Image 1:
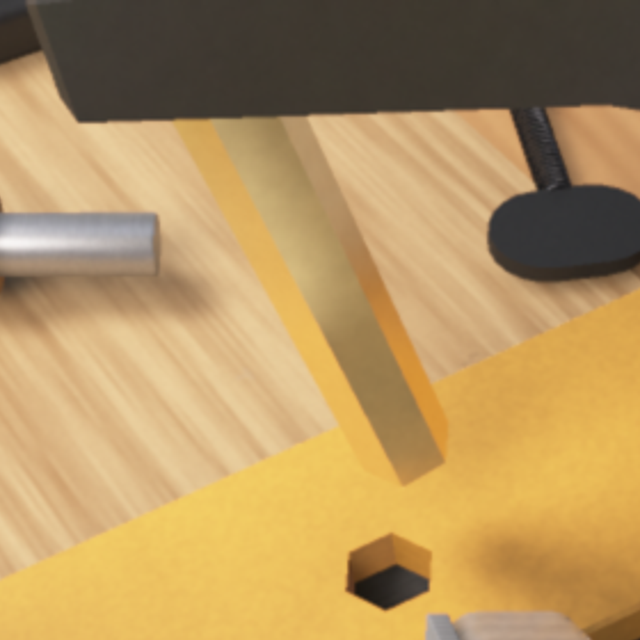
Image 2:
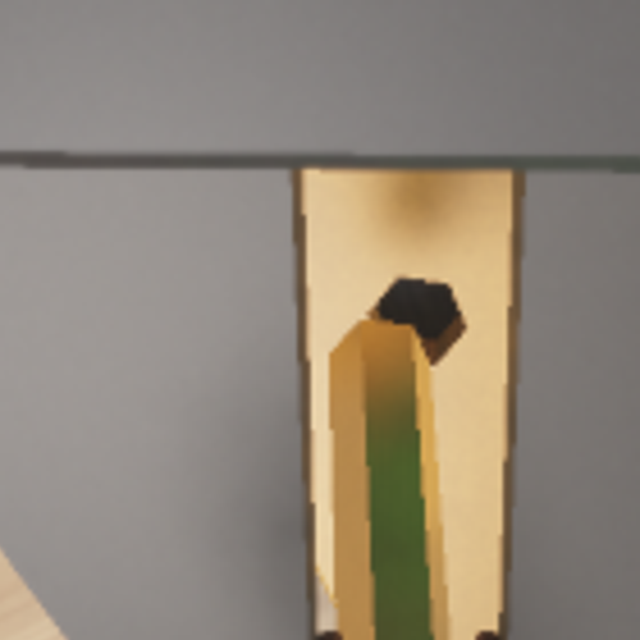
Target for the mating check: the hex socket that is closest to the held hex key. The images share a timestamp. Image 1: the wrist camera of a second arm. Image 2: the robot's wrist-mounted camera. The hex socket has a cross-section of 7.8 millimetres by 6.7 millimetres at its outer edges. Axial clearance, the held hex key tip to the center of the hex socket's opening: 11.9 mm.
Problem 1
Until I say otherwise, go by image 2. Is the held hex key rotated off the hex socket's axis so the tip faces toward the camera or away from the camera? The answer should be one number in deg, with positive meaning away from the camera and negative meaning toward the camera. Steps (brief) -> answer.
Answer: Tip at [379, 356]
20 mm back along its center line: [388, 544]
If it were straight, that would be at [371, 493]
The difference has a component of 53.1 px away from the camera
At about 13.72 px/mm, that's 53.1 / 13.72 = 3.9 mm
Its tail end leans asin(3.9 / 20) = 11° that way, so its tip points toward the camera
So: -11

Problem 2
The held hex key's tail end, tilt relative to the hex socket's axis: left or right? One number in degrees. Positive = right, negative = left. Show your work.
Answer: Tip at [379, 356]
20 mm back along its center line: [388, 544]
If it were straight, that would be at [371, 493]
The difference has a component of 19.6 px right
At about 15.52 px/mm, that's 19.6 / 15.52 = 1.3 mm
Its tail end leans asin(1.3 / 20) = 4° that way, so its tip points left
So: 4

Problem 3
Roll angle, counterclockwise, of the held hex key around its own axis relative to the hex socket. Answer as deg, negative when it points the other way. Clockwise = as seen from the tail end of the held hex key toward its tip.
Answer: -2

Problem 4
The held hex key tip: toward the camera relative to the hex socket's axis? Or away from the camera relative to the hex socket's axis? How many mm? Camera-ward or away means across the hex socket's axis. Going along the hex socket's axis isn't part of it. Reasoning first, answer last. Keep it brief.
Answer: Image 2: tip at [379, 356], hex socket at [417, 321]
Image 1: tip at [407, 449], hex socket at [388, 571]
Let g be the gap along the axis, d the offset away from image 2's camera, and s the offset to the right in image 2
s ≈ -2.7 mm
In image 2 it looks 2.5 mm out along the axis: 0.41 g + 0.91 d + 0.02 s = 2.5
In image 1 it looks 8.9 mm out along the axis: 0.58 g + 0.08 d - 0.81 s = 8.9
Solving: g = 11.9 mm, d = -2.6 mm
So: Toward, 2.6 mm

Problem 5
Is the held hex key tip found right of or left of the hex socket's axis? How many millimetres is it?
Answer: Left, 2.7 mm

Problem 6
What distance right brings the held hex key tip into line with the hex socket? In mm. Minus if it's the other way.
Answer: 2.7

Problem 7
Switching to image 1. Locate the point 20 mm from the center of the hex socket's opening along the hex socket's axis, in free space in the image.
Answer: [362, 411]

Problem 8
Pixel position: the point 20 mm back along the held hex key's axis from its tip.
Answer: [326, 287]

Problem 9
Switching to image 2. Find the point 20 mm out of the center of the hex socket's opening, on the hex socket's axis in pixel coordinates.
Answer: [413, 445]

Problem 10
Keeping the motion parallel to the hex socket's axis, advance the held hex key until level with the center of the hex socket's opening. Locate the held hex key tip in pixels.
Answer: [383, 286]

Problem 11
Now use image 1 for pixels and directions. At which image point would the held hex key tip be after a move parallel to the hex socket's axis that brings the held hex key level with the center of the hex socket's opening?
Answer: [420, 541]
